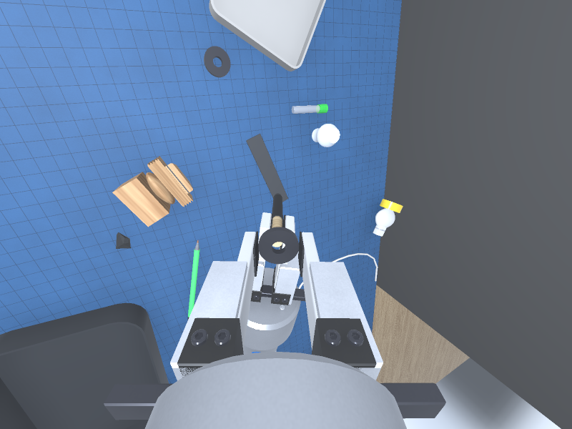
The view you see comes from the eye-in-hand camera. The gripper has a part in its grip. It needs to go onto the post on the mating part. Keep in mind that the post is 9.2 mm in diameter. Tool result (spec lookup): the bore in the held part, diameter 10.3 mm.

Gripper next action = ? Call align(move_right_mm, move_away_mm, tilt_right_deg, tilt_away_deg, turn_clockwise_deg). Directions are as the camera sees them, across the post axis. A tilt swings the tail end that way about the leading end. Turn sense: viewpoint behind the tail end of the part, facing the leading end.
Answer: align(-1.5, -0.8, -3, -5, 0)

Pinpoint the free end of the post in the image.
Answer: (276,241)

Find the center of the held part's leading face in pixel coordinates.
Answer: (278,243)

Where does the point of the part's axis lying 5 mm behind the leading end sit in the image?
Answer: (278,247)

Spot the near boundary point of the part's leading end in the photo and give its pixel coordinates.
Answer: (279,226)

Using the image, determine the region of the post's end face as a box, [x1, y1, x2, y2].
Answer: [270, 236, 282, 247]

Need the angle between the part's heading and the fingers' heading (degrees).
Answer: 2.9

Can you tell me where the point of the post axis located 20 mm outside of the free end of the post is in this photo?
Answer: (276,256)

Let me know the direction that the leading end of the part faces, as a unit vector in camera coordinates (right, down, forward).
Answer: [-0.06, -0.45, 0.89]

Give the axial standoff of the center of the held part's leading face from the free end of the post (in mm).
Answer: 1.6

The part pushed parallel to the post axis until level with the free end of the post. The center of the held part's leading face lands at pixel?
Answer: (278,242)

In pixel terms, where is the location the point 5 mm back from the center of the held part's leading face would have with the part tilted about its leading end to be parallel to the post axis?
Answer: (278,247)
